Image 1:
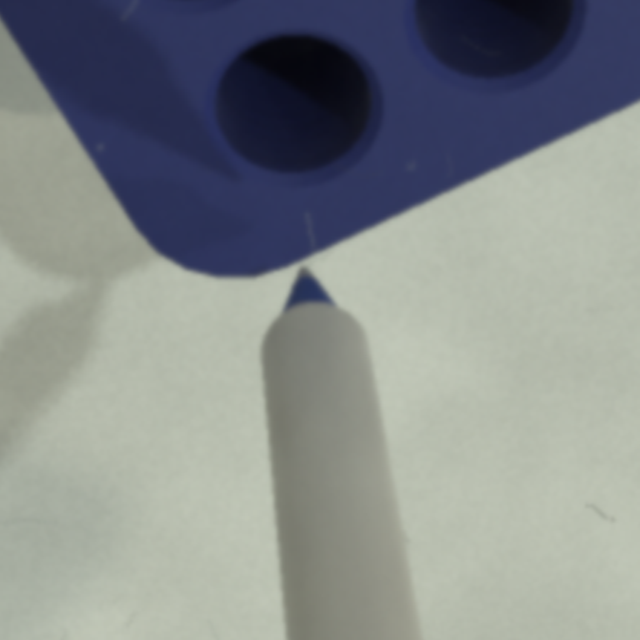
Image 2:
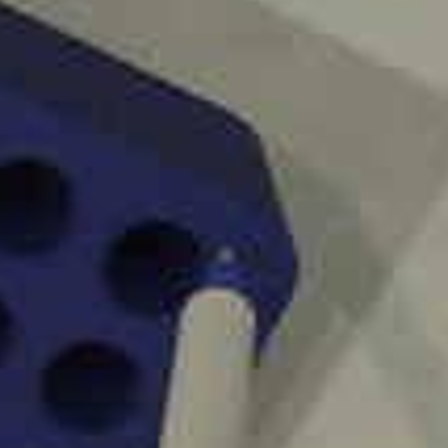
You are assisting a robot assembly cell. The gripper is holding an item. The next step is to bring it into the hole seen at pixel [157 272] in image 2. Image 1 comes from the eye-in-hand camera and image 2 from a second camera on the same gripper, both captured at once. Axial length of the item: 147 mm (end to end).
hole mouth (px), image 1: x=293, y=109
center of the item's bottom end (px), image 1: x=304, y=270
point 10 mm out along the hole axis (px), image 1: x=299, y=157
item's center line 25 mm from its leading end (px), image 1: x=317, y=369
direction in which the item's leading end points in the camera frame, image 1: [-0.05, -0.35, 0.94]
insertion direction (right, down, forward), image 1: [-0.05, -0.50, 0.86]
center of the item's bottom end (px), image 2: x=227, y=252
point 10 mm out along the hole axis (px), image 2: x=160, y=296
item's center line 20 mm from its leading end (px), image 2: x=218, y=317
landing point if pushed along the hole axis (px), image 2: x=220, y=225
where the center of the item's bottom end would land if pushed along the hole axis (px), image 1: x=297, y=213

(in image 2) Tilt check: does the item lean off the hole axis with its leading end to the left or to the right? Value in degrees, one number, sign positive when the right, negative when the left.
8.7

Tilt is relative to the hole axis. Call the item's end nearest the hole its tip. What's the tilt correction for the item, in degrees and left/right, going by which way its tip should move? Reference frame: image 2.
8.7° left

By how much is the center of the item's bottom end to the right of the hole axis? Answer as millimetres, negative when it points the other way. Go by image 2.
10.8

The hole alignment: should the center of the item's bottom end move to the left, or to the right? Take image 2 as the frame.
left

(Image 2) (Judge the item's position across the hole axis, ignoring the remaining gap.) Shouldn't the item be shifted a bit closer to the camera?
No

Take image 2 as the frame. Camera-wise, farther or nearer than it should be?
Nearer

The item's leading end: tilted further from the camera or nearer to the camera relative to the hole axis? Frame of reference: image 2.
nearer
